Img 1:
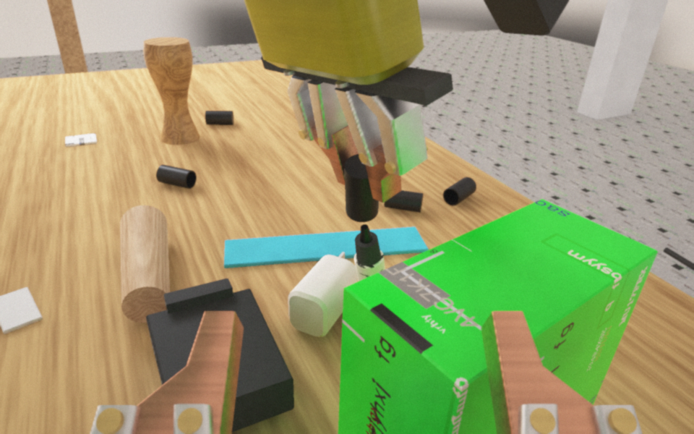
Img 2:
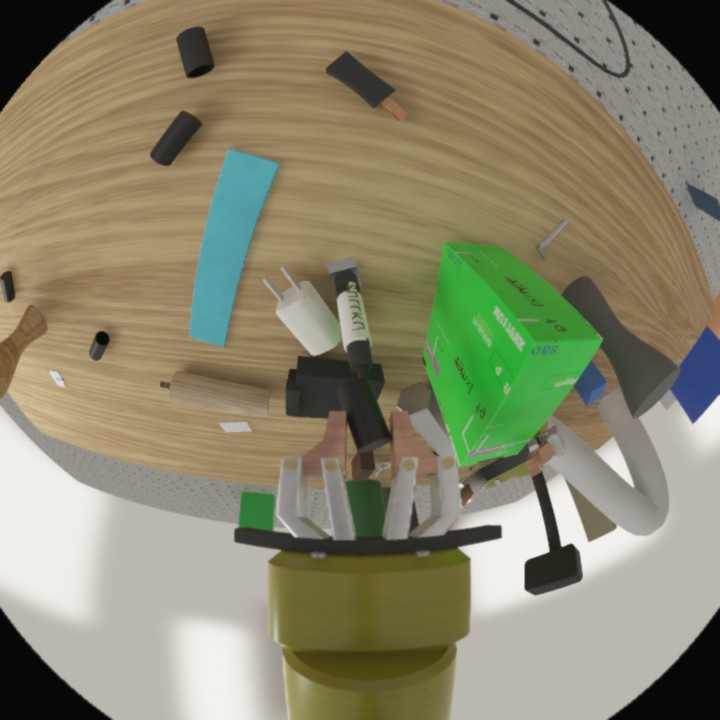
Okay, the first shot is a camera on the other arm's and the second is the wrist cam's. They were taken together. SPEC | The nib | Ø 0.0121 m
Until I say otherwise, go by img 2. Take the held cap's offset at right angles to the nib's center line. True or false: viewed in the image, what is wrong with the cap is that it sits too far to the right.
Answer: False
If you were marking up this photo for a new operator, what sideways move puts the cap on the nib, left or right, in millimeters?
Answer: Right, 5.6 mm
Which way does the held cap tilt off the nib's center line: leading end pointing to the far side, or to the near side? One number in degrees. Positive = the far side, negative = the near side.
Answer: -1
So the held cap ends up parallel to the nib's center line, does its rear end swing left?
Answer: Yes
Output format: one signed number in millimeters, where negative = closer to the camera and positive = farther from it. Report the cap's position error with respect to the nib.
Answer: -4.8
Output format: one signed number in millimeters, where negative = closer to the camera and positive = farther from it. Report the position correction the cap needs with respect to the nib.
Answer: 4.8
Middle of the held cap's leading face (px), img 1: (362, 210)
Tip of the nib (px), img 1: (364, 226)
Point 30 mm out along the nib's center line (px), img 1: (356, 174)
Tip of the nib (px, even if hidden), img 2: (364, 381)
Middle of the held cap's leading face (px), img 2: (353, 386)
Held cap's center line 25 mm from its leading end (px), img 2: (372, 438)
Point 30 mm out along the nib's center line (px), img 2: (376, 444)
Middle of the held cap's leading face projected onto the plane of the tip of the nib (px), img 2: (351, 379)
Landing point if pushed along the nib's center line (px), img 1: (362, 216)
